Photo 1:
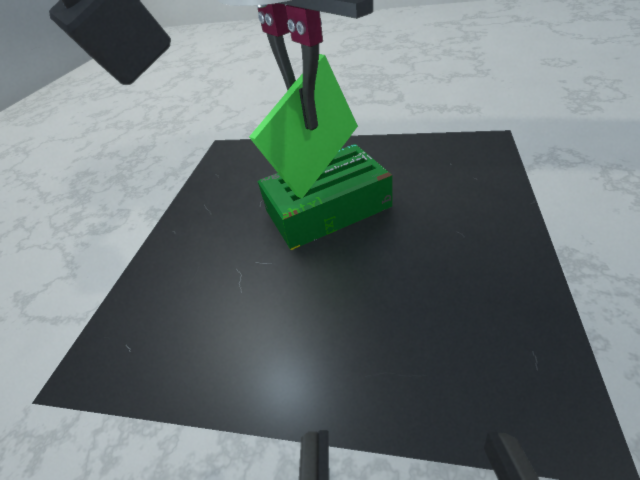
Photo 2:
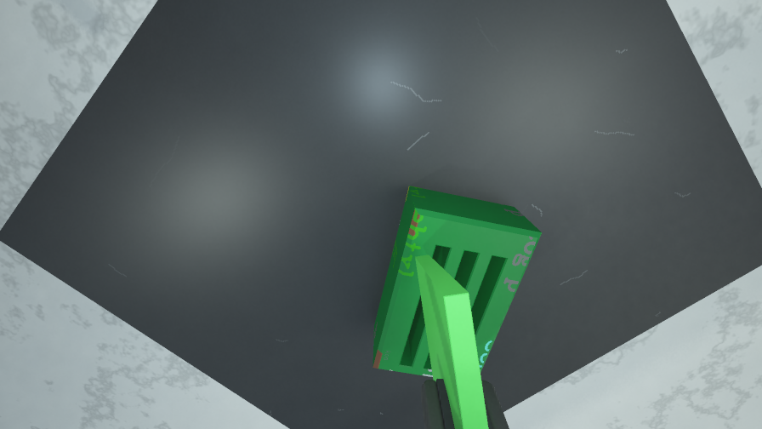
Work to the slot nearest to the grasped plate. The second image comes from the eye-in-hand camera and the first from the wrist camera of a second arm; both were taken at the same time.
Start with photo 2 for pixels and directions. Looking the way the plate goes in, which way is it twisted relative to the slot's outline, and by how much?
Counterclockwise, 20°
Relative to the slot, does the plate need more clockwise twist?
Yes.
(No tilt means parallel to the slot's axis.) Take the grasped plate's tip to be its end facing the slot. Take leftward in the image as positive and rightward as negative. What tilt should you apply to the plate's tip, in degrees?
-4°
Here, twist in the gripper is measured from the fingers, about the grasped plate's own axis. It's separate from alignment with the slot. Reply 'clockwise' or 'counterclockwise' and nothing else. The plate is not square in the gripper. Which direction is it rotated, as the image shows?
counterclockwise
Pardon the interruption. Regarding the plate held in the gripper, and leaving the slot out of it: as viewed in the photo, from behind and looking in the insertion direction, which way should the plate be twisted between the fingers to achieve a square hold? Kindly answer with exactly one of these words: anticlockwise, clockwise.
clockwise
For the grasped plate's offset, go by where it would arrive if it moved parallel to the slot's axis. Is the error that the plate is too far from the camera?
No
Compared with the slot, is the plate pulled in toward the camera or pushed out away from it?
Pulled in
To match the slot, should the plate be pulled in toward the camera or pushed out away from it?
Pushed out
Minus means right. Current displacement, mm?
-2.5 mm
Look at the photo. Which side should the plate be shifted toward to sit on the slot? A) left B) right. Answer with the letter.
A
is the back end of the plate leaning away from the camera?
no
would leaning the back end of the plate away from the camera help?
yes
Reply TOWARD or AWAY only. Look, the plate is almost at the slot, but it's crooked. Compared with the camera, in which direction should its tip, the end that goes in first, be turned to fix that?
TOWARD
